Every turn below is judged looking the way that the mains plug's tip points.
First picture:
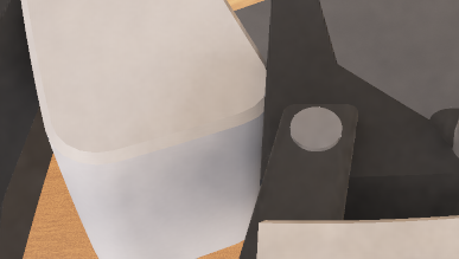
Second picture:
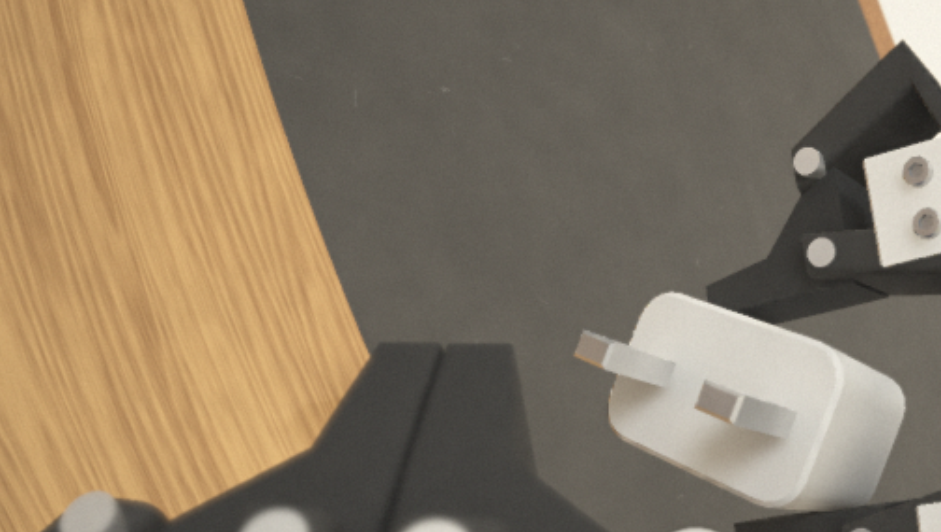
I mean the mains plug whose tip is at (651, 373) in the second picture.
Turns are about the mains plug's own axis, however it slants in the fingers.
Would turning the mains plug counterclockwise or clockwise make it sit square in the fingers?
clockwise

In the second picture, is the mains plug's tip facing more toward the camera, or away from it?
toward
